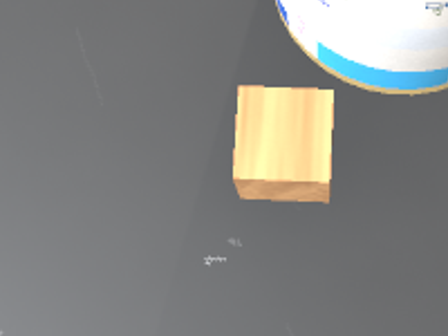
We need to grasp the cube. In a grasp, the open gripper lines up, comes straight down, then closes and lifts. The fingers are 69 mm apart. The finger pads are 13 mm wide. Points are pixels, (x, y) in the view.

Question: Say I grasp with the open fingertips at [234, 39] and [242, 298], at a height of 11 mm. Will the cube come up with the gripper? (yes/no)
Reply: yes
